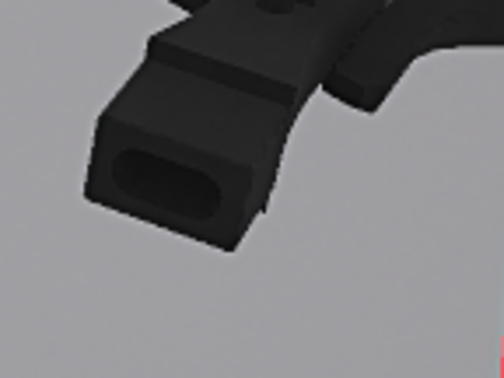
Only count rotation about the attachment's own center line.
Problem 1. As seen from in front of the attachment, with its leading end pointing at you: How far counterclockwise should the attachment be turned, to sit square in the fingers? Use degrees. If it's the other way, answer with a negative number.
-11
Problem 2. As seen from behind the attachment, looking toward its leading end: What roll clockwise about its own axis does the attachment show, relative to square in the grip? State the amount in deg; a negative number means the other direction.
11
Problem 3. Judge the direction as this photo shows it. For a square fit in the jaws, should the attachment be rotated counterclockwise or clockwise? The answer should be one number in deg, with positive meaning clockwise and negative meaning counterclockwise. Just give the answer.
11
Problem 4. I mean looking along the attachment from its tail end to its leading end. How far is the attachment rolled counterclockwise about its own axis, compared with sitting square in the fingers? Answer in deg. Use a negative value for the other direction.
-11
